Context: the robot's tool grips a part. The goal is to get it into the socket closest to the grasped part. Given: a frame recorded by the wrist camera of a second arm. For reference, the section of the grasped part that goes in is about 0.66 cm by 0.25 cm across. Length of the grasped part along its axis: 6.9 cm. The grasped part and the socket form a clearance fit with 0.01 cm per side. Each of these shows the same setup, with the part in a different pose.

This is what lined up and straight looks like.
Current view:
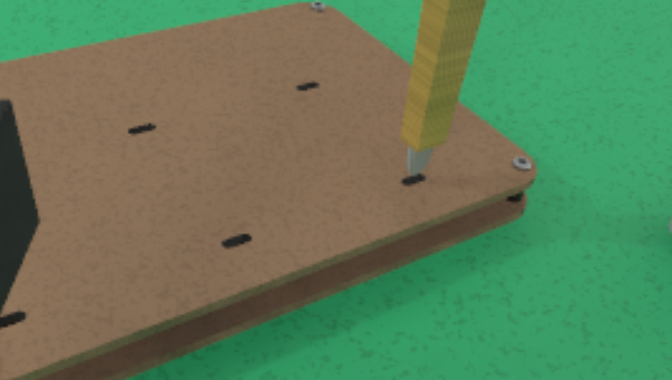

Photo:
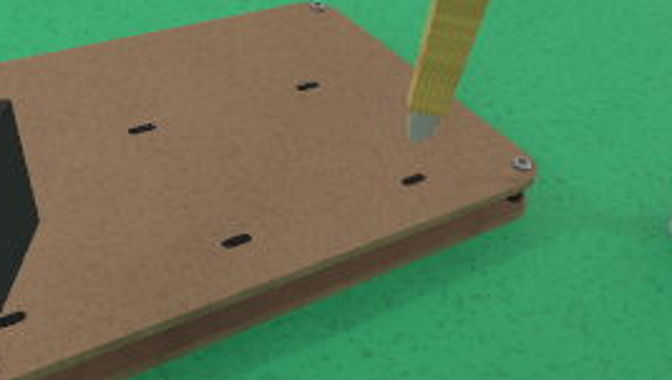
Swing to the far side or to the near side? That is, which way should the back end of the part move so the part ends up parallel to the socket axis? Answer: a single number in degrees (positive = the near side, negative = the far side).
0
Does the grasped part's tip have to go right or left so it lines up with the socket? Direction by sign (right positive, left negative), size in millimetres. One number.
1.3
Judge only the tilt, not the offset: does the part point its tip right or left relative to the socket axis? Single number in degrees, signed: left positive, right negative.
4
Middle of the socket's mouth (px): (413, 179)
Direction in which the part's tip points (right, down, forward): [-0.18, 0.81, 0.56]

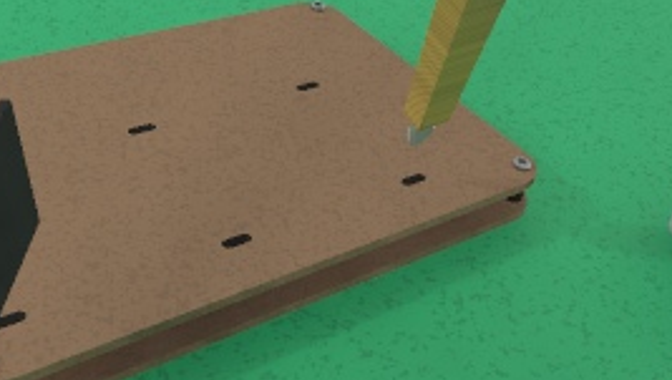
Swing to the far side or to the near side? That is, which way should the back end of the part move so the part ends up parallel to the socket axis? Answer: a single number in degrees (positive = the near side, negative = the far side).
-13
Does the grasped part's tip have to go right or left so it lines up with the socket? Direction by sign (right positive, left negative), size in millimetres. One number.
1.3
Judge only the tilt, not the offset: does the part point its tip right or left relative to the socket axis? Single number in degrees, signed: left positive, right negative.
6
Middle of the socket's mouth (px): (413, 179)
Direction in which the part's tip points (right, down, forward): [-0.16, 0.66, 0.73]

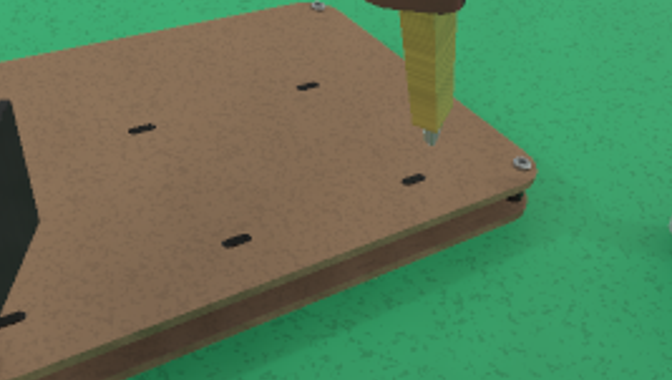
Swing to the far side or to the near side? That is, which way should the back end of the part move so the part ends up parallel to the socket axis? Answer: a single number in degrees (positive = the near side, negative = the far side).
-19
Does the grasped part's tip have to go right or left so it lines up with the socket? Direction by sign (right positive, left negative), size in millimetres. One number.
-2.5
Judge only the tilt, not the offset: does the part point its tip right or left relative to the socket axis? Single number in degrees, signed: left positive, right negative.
-9
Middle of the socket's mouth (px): (413, 179)
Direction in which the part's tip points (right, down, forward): [0.12, 0.64, 0.76]

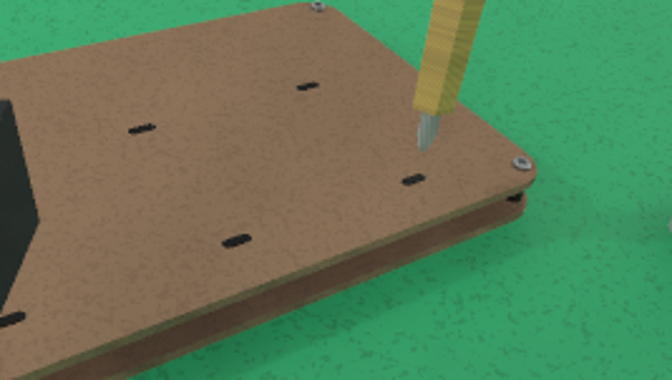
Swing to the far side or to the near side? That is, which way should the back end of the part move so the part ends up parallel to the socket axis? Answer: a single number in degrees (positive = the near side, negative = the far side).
19
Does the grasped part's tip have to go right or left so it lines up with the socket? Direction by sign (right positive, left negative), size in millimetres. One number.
-0.6
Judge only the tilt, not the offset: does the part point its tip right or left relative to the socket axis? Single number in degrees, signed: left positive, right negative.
1
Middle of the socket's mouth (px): (413, 179)
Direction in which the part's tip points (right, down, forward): [-0.20, 0.95, 0.25]
